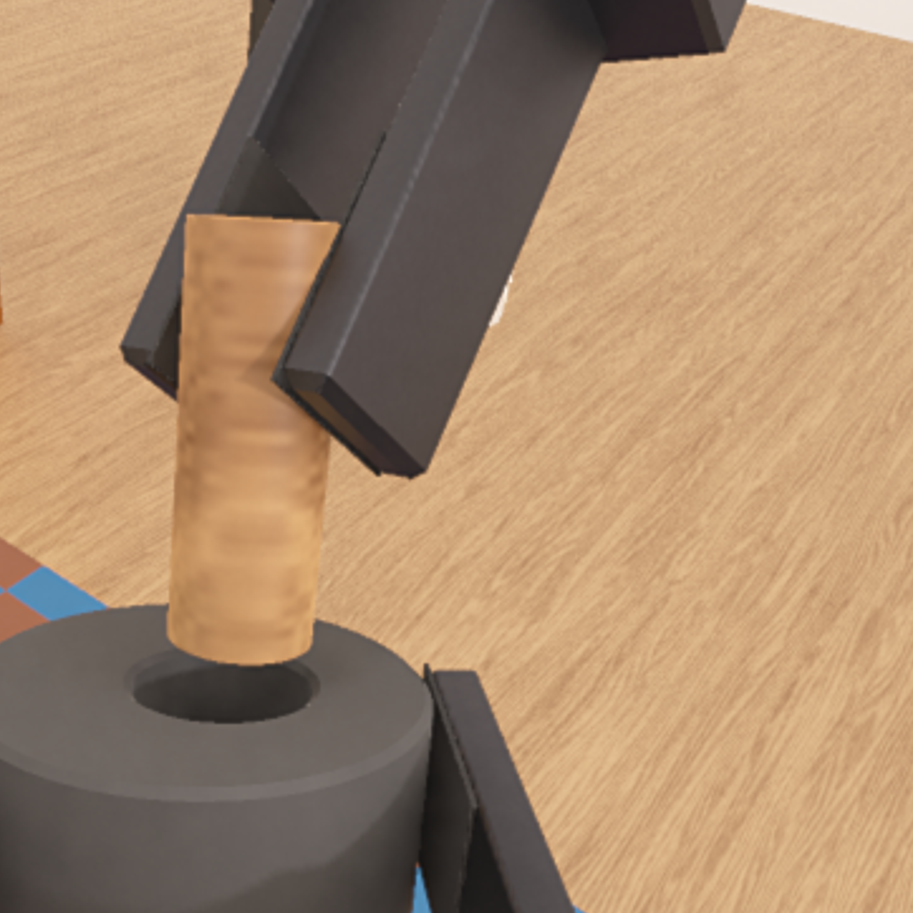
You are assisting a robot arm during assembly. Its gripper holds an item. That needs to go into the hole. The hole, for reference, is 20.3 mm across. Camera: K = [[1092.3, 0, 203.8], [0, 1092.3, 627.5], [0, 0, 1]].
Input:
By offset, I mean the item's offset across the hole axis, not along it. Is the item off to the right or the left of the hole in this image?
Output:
The right

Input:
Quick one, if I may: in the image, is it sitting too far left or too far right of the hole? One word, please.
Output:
right

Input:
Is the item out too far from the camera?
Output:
Yes

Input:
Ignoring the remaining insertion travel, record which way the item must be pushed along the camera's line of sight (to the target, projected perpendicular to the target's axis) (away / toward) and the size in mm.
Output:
Toward, 1.2 mm

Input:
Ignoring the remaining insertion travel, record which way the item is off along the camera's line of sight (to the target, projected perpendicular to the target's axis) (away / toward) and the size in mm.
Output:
Away, 1.2 mm

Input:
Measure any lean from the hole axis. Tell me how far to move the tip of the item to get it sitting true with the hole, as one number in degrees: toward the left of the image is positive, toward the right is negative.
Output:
-2°

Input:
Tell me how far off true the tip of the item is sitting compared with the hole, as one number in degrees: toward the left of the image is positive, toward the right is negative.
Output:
2°
